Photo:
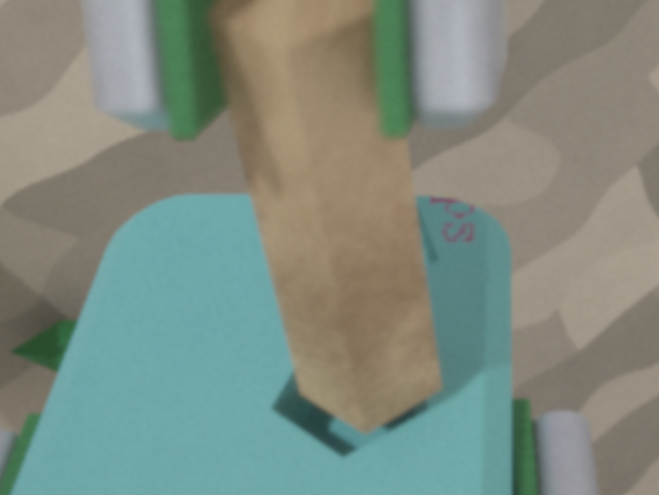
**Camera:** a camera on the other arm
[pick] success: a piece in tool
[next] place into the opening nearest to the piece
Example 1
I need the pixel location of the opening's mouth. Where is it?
x=352, y=388
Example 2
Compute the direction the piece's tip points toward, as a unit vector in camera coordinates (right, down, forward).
[0.05, 0.80, 0.60]
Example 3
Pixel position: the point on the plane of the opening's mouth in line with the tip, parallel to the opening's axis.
x=374, y=386
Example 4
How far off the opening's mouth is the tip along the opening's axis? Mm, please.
1.7 mm
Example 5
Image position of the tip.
x=373, y=372
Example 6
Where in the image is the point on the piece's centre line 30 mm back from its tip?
x=319, y=93
